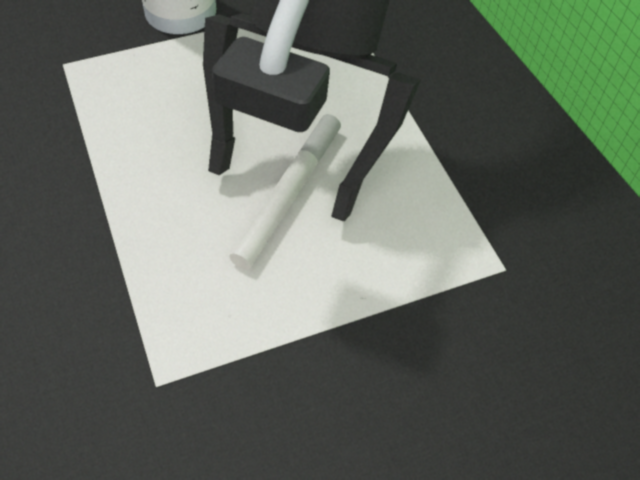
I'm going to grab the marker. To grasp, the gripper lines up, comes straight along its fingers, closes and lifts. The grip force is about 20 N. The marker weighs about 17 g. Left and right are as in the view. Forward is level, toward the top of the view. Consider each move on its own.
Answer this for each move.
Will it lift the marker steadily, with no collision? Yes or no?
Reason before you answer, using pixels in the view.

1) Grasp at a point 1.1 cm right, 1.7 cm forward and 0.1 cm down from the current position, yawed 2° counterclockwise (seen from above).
Open fingertips: (241, 157) and (350, 193)
Their height above the table: 1.1 cm
Way in: clear.
The fingers overlap it by 1.0 cm from their tips.
Width at the pads: 1.5 cm
Once gripped, the pads press on it about 5° from head-on.
Weight: about 17 g
Center of mass: (288, 187)
The pads can hold that.
Answer: Yes

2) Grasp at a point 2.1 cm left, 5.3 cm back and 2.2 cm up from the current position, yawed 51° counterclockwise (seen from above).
Open fingertips: (179, 260) and (301, 212)
Their height above the table: 3.4 cm
Way in: clear.
Between the pads: nothing. They close 1.6 cm short of it.
Answer: No

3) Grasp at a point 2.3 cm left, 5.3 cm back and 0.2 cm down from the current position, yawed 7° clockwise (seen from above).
Open fingertips: (189, 229) and (294, 286)
Their height above the table: 1.0 cm
Way in: clear.
The fingers overlap it by 1.1 cm from their tips.
Width at the pads: 1.5 cm
Once gripped, the pads press on it about 5° from head-on.
Weight: about 17 g
Center of mass: (288, 187)
The pads can hold that.
Answer: Yes

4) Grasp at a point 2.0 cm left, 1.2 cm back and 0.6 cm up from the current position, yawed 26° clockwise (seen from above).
Open fingertips: (212, 163) and (288, 239)
Their height above the table: 1.8 cm
Way in: clear.
The fingers overlap it by 0.2 cm from their tips.
They meet a corner or a slope.
That's too steep for friction to hold.
Answer: No

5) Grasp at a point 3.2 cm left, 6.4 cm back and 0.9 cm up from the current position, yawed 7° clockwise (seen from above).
Open fingertips: (172, 233) and (281, 292)
Their height above the table: 2.1 cm
Way in: clear.
Between the pads: nothing. They close 0.6 cm to the side of it.
Answer: No
